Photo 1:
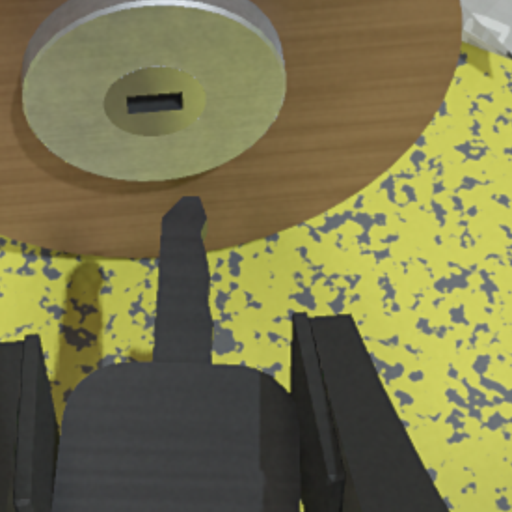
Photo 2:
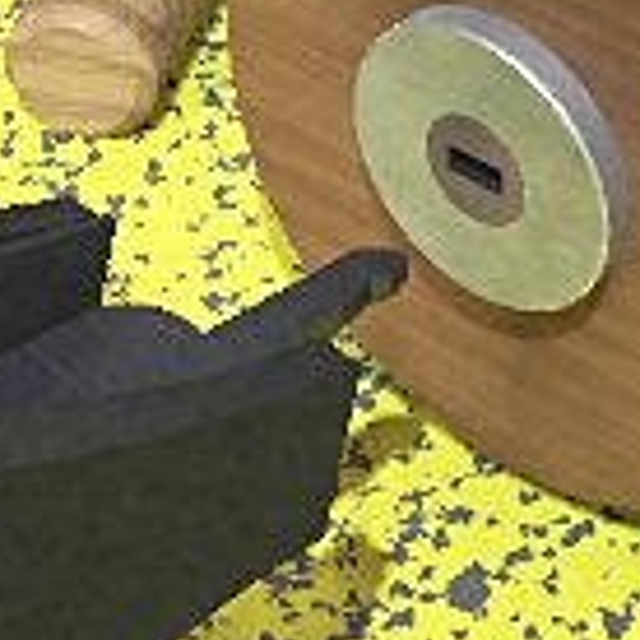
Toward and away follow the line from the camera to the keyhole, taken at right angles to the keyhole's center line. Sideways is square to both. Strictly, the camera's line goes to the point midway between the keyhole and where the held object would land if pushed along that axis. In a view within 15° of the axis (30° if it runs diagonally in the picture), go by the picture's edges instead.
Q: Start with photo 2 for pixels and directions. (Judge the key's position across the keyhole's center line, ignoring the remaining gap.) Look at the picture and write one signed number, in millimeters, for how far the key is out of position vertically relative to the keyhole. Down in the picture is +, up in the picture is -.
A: +2.6 mm

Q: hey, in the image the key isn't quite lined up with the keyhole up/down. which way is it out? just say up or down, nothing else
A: down

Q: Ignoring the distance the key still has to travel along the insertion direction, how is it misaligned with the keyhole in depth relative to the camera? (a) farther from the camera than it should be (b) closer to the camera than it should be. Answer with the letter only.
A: b

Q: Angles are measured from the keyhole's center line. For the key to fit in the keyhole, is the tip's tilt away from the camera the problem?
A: No

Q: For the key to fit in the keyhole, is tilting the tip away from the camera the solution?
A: Yes

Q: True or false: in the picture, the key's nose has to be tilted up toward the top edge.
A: True

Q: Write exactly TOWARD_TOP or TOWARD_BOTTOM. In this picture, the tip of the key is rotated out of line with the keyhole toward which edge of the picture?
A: TOWARD_BOTTOM

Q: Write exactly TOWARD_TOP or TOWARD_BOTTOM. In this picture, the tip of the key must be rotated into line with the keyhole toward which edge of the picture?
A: TOWARD_TOP
